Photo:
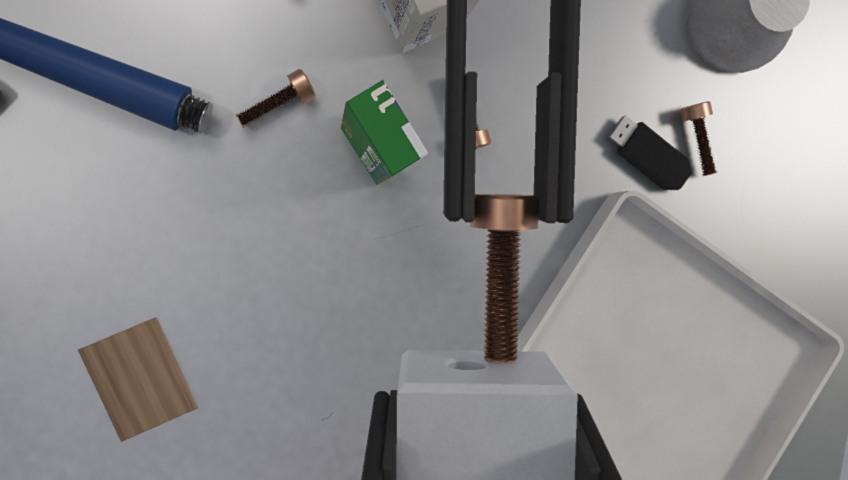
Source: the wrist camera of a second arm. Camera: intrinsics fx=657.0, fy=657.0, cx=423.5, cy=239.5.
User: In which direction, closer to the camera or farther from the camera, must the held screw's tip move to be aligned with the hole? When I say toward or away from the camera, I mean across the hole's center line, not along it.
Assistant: closer

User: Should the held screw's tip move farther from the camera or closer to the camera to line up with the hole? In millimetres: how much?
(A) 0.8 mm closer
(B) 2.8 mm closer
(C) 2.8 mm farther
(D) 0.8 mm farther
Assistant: B

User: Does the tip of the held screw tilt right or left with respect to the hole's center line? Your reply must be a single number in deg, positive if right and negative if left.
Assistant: -0.2

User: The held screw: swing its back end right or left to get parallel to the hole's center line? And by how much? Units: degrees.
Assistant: 0.2° left
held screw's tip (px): [500, 359]
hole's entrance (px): [466, 363]
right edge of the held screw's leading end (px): [517, 359]
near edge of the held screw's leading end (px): [500, 363]
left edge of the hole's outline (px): [447, 362]
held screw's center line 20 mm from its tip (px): [502, 273]
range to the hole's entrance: 15.3 cm
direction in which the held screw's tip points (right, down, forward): [-0.02, 1.00, 0.09]
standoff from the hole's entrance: 0.6 mm
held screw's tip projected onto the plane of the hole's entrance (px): [500, 361]
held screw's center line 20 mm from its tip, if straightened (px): [502, 273]
